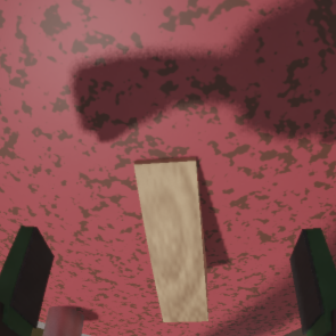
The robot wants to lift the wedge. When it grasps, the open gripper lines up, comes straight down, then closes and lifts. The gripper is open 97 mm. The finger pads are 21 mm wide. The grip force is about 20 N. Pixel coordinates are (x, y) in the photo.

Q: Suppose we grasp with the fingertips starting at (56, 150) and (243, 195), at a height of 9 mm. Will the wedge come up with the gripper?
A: No
